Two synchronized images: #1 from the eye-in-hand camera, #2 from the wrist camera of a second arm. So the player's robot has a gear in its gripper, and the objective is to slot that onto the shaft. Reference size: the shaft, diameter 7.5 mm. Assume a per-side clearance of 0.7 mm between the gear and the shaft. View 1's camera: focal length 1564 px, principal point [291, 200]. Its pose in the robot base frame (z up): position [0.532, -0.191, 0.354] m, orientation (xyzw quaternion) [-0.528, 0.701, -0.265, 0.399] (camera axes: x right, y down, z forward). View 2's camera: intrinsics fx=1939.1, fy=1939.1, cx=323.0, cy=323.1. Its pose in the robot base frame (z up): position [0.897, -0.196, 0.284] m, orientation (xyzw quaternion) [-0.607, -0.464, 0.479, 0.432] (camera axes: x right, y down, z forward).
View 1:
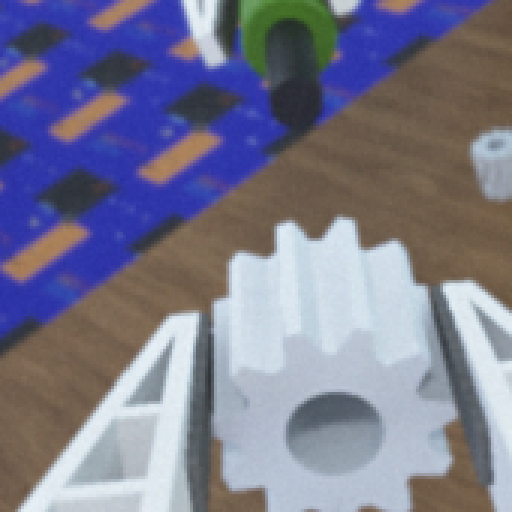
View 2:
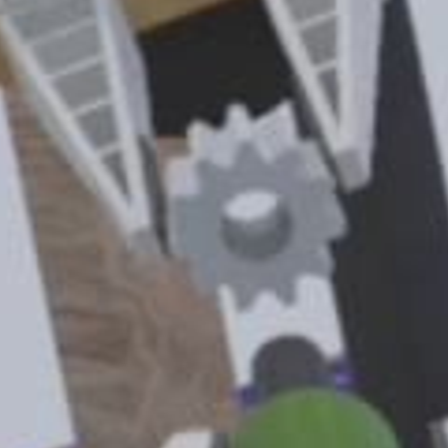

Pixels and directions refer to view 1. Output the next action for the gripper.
It's lined up and straight, so slide it straight on.
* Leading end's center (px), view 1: [321, 314]
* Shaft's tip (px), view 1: [296, 104]
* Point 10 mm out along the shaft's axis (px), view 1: [300, 132]
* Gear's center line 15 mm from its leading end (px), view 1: [330, 392]
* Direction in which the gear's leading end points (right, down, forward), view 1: [-0.04, -0.42, 0.90]
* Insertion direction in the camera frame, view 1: [-0.04, -0.42, 0.90]
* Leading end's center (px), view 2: [256, 227]
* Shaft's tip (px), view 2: [288, 371]
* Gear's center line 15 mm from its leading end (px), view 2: [249, 199]
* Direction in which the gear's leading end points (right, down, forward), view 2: [0.09, 0.29, -0.95]
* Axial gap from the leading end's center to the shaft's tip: 5.73 cm
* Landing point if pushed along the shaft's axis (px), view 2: [291, 376]
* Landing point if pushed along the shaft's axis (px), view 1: [296, 107]
